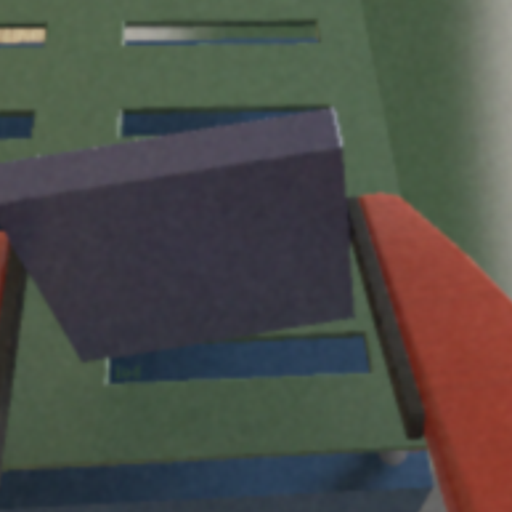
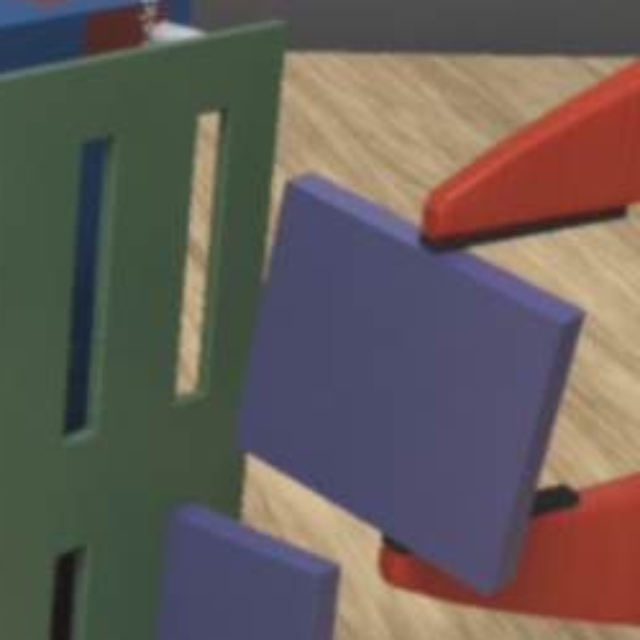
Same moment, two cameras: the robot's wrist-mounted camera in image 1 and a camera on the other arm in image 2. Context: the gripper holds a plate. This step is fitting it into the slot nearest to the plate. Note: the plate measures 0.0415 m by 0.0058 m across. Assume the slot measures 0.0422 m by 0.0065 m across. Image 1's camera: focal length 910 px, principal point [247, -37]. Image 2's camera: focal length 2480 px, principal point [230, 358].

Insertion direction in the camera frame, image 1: [-0.05, 0.72, 0.69]
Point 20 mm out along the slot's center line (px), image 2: [315, 297]
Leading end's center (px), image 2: [269, 309]
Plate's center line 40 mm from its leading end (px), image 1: [172, 179]
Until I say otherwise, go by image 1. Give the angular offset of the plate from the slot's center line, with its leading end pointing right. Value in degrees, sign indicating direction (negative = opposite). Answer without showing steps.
9.2
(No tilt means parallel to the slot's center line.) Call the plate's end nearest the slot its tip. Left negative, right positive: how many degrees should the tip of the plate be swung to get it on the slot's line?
-9.2°
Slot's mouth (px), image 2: [203, 258]
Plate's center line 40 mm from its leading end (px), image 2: [503, 439]
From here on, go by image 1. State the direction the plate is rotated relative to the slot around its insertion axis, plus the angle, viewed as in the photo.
counterclockwise, 3.0°
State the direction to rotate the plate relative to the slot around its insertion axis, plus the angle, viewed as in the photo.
clockwise, 3.0°
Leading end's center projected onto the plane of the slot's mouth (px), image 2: [200, 285]
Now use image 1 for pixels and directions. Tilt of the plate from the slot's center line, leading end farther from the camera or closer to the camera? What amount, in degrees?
Farther, 1.7 deg
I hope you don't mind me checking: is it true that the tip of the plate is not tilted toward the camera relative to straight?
Yes
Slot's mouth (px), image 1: [239, 357]
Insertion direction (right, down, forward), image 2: [-0.77, -0.28, 0.57]
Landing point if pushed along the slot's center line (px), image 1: [215, 357]
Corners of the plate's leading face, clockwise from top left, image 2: [284, 179], [310, 170], [255, 431], [230, 443]
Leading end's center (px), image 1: [217, 322]
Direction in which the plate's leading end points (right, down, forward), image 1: [0.11, 0.71, 0.70]
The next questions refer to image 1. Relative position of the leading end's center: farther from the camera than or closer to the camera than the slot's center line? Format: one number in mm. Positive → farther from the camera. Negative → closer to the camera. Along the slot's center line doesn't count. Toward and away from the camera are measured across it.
-0.4
